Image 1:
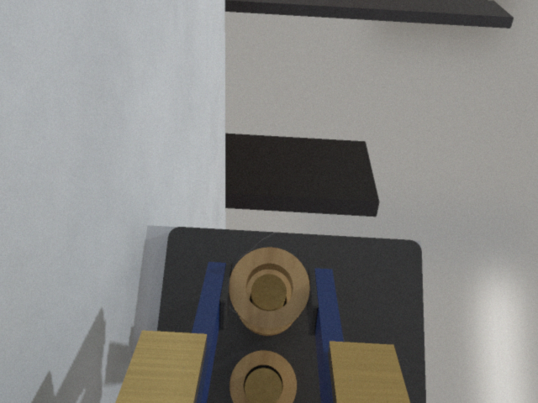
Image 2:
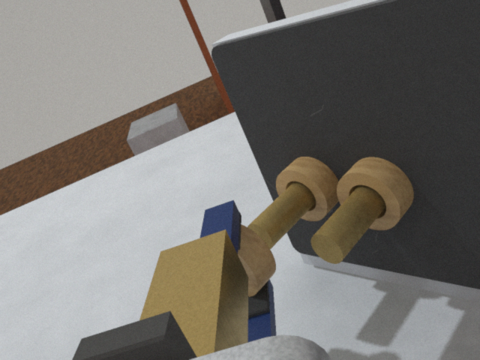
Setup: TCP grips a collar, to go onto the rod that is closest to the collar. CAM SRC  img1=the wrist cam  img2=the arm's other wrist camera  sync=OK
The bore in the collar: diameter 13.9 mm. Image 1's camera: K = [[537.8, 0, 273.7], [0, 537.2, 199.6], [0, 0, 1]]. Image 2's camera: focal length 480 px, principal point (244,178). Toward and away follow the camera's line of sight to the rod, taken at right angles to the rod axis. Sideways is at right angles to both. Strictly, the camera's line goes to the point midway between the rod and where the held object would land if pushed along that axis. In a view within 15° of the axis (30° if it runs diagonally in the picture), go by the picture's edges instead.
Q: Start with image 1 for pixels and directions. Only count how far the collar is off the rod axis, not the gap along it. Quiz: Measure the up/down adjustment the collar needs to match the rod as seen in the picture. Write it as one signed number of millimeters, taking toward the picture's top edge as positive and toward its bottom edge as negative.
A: +0.9 mm
